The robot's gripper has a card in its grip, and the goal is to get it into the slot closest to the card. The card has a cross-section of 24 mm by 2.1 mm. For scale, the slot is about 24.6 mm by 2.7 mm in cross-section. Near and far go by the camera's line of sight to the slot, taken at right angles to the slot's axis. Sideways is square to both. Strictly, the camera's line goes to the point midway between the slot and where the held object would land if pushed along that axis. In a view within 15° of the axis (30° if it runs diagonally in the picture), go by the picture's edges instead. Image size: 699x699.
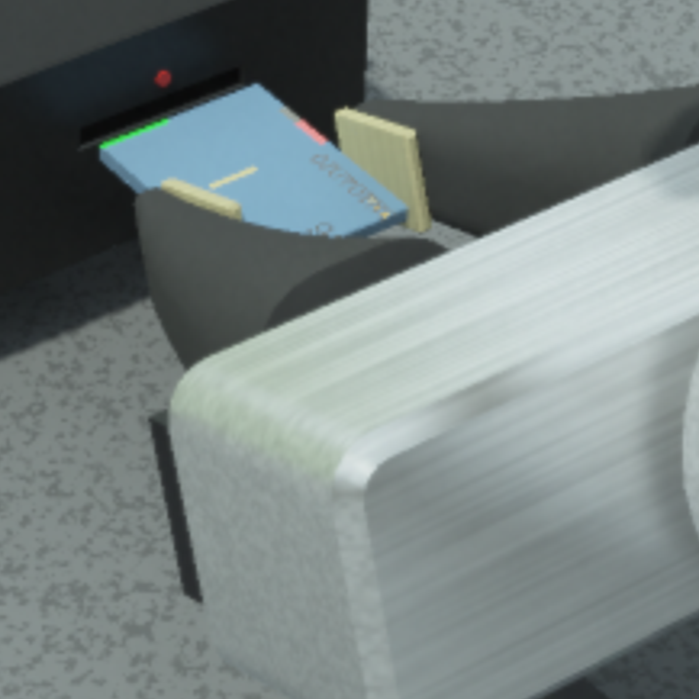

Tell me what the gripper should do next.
It's lined up and straight, so guide it straight in.
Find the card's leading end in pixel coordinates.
x=178, y=120
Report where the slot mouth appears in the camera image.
x=162, y=107
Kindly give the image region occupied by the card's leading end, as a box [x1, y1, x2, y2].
[98, 82, 256, 158]
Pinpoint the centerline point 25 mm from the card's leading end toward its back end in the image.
x=295, y=219
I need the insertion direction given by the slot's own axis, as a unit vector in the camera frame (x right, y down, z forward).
[-0.58, -0.45, 0.68]
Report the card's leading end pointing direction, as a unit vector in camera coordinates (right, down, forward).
[-0.58, -0.45, 0.68]
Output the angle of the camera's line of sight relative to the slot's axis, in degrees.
47 degrees
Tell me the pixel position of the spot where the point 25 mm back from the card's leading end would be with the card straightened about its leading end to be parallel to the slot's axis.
x=294, y=218
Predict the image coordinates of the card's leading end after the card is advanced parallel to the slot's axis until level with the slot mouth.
x=162, y=106
